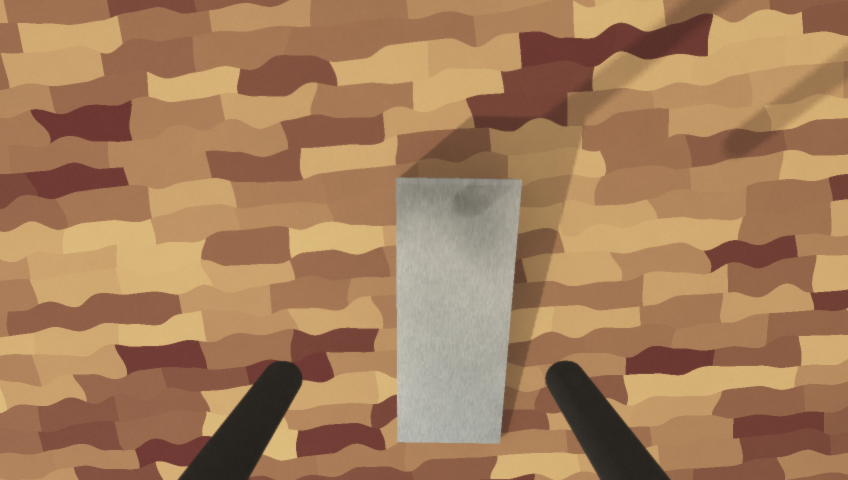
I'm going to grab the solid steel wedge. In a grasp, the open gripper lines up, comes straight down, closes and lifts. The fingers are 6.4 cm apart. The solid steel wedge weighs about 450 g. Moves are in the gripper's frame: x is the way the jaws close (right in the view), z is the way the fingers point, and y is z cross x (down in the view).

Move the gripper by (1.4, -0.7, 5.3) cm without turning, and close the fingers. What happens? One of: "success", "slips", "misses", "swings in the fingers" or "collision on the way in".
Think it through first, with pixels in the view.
Open fingertips: (376, 297) and (546, 297)
Their height above the table: 1.0 cm
Way in: clear.
The fingers overlap it by 0.6 cm from their tips.
Width at the pads: 4.2 cm
Once gripped, the pads press on it head-on.
Weight: about 450 g
Center of mass: (453, 285), 0.4 cm horizontally from the middle of where it's gripped
The pads can hold that.
Answer: success

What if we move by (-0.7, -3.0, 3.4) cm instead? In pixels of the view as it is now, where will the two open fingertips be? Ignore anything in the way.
(303, 245) and (499, 245)

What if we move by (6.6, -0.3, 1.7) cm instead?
(535, 342) and (748, 342)

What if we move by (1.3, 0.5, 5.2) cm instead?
(372, 329) and (542, 329)

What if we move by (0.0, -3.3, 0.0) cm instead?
(298, 256) and (549, 256)
